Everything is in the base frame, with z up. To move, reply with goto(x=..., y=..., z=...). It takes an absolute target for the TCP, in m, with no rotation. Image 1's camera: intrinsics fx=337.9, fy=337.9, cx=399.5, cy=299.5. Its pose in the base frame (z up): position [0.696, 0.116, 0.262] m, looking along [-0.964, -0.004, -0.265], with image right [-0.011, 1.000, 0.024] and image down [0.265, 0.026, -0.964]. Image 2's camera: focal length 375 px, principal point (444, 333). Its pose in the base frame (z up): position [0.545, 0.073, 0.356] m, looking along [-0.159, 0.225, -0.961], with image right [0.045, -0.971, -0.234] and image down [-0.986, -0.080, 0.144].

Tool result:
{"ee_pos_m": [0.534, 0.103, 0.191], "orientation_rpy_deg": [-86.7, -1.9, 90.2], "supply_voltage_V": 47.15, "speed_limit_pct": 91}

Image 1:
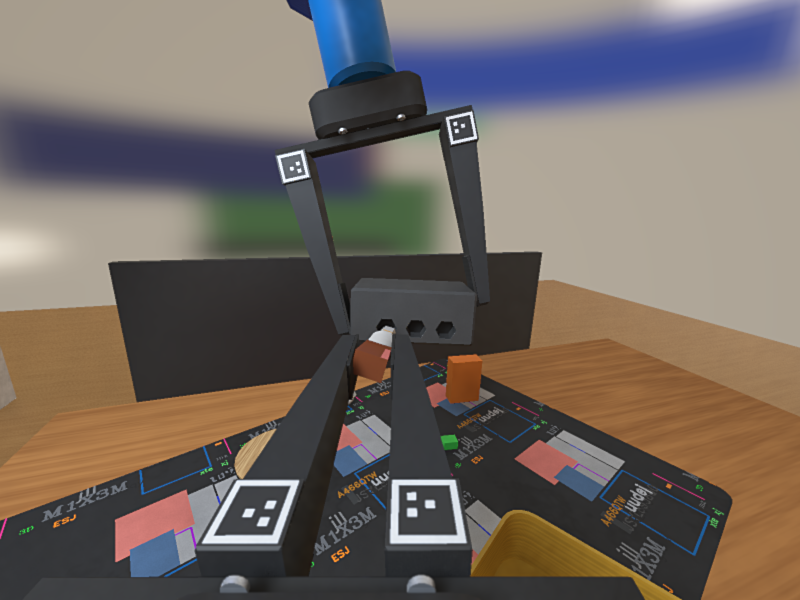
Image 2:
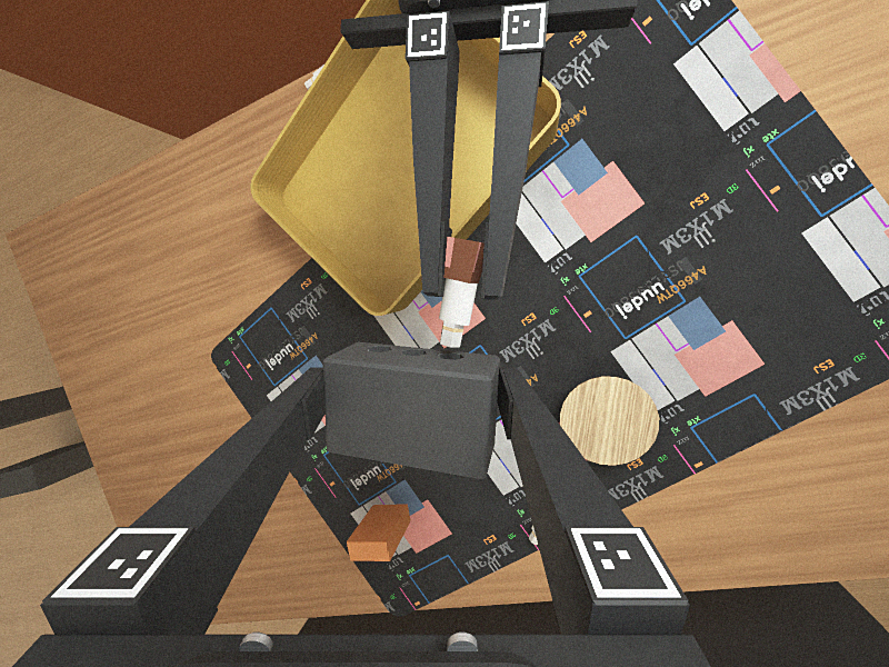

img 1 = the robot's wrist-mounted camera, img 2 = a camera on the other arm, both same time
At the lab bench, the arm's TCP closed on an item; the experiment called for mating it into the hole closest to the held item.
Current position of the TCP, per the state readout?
[0.534, 0.103, 0.191]
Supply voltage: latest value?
47.15 V
